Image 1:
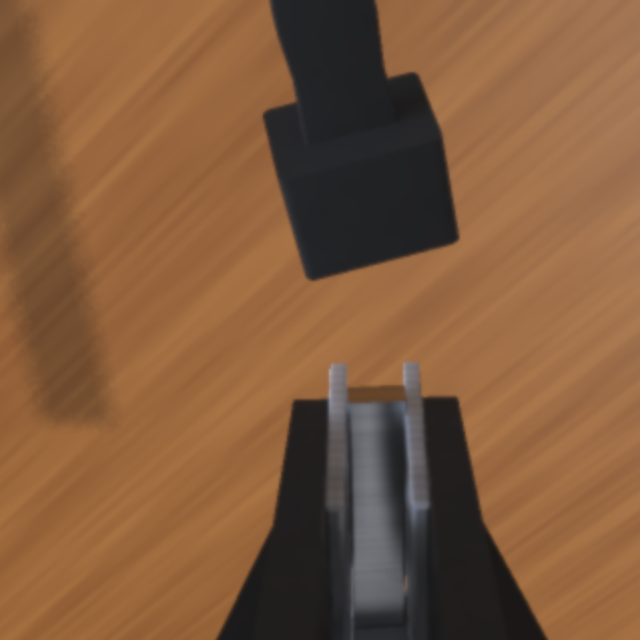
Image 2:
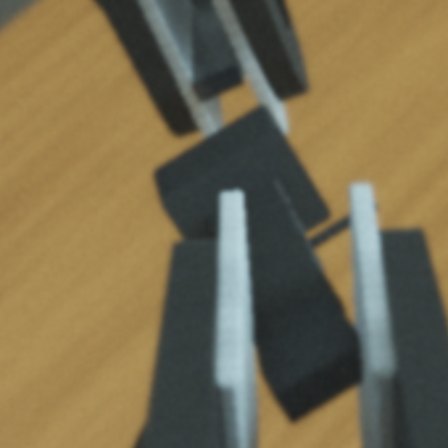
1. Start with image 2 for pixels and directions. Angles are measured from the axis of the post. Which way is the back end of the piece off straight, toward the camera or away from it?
Toward the camera, by 11°.

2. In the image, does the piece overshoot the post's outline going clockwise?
No.

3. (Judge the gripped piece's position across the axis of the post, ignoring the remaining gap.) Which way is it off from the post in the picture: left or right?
Right

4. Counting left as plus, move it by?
2 mm

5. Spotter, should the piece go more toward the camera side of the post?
Yes

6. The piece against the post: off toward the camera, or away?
away

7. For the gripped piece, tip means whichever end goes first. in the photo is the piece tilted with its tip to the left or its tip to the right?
left

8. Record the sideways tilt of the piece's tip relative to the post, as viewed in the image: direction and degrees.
Left, 6°

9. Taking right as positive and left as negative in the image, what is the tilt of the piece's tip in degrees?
-6°

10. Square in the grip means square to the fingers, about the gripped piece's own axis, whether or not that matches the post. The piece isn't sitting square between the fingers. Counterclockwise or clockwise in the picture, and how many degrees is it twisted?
Counterclockwise, 27°

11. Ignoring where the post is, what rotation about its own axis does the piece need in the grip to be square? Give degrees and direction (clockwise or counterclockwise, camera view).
27° clockwise
